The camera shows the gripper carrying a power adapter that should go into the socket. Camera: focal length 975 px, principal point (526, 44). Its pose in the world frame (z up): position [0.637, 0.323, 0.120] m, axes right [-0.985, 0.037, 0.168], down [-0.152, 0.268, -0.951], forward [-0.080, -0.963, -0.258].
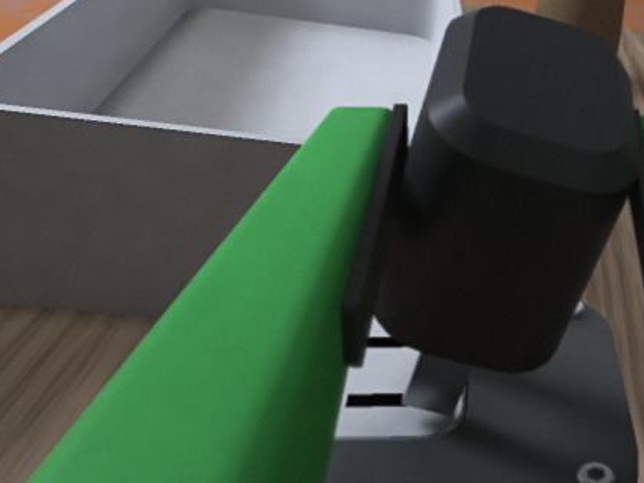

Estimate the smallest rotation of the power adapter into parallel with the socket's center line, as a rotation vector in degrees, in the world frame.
[14, 16, -2]
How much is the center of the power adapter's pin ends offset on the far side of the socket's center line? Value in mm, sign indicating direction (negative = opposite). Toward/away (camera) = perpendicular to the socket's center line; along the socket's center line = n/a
-3.8
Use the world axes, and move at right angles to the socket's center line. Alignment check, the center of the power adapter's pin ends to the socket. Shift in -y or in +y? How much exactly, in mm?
-y, 3.2 mm
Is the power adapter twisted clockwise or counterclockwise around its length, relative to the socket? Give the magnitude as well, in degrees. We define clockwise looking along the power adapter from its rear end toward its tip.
Clockwise, 2.0°
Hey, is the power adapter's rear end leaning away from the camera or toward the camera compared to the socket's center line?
Toward
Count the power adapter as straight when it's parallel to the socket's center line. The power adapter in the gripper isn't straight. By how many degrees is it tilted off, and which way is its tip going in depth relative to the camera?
16.3°, tip away from the camera
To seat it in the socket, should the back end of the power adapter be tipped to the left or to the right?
left
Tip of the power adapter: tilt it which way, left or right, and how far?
14.5° to the right
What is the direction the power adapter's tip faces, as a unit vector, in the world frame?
[0.13, -0.25, -0.96]
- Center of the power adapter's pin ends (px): (433, 366)
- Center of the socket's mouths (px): (382, 369)
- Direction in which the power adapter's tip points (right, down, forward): [-0.30, 0.83, 0.48]
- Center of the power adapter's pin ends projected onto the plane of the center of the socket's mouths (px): (433, 384)
